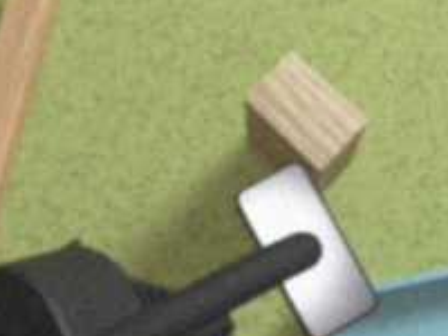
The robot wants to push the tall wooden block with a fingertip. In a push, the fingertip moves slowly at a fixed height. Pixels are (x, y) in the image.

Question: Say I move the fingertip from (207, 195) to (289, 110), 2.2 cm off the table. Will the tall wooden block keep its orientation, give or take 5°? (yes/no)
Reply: no
